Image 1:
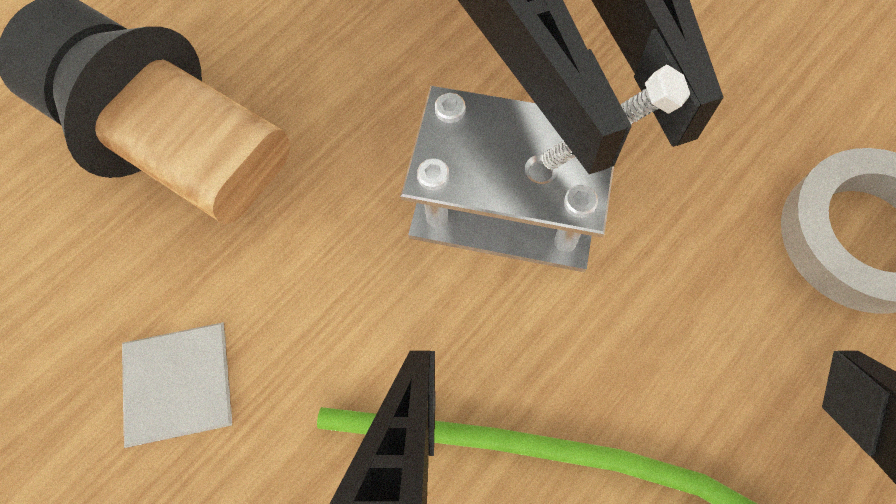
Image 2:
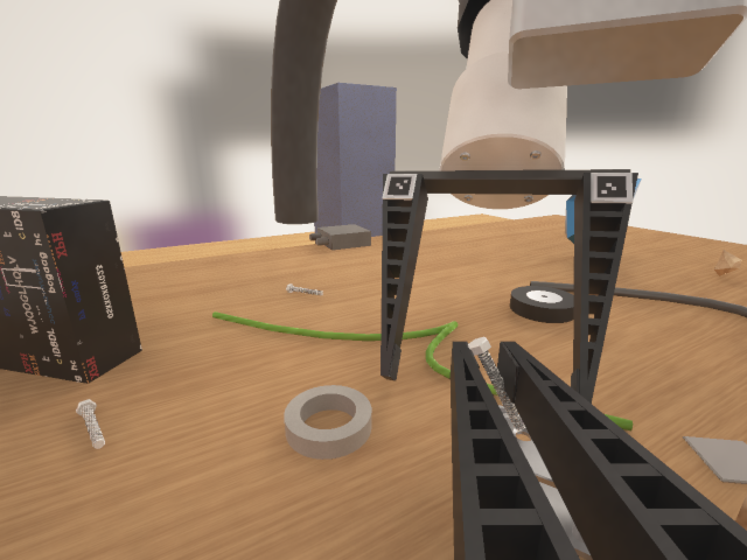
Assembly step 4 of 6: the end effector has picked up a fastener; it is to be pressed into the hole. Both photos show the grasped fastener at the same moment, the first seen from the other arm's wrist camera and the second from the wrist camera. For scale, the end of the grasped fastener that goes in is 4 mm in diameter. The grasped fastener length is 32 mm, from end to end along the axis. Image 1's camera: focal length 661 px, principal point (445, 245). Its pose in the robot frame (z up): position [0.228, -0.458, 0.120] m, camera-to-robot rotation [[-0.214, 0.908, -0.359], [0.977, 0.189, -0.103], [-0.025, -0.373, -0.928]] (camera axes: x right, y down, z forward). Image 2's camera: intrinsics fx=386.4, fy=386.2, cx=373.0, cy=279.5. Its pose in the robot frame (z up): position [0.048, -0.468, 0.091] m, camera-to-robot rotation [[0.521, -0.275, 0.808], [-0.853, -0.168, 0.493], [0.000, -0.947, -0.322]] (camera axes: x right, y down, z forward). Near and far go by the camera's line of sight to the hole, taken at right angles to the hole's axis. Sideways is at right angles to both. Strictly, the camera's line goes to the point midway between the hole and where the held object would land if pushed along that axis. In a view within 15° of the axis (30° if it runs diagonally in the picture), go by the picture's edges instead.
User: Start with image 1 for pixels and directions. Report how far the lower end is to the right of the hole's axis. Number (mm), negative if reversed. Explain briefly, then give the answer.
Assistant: Lower end at (549, 160), hole at (541, 169)
Gap along the axis ≈ 2.8 mm
Pushed straight in, it lands at (547, 167)
Its miss has a component of 5.7 px to the right
Scale that way ≈ 5.03 px/mm
Offset = 5.7 / 5.03 = 1.1 mm
=> 1.1

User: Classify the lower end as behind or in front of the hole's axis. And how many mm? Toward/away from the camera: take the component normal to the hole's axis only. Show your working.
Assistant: Image 1: lower end at (549, 160), hole at (541, 169)
Image 2: lower end at (520, 426), hole at (523, 434)
Let g be the gap along the axis, d the offset away from image 1's camera, and s the offset to the right in image 1
s ≈ 1.1 mm
In image 1 it looks 1.9 mm out along the axis: 0.49 g + 0.87 d - 0.01 s = 1.9
In image 2 it looks 2.0 mm out along the axis: 0.79 g - 0.6 d + 0.09 s = 2.0
Solving: g = 2.9 mm, d = 0.6 mm
=> Behind, 0.6 mm

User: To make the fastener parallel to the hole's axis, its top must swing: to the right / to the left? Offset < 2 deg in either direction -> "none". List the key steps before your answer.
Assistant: Lower end at (549, 160)
30 mm back along its center line: (666, 89)
If it were straight, that would be at (572, 65)
The difference has a component of 99.6 px to the right
At about 6.5 px/mm, that's 99.6 / 6.5 = 15.3 mm
Its top leans asin(15.3 / 30) = 31° that way, so its lower end points to the left
=> Left
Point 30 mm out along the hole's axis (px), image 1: (562, 77)
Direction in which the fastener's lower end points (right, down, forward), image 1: [-0.49, 0.27, 0.83]
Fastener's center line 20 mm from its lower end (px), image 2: (493, 373)
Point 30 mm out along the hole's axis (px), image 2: (536, 353)
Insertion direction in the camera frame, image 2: [0.00, 0.95, 0.32]
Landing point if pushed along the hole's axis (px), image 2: (519, 433)
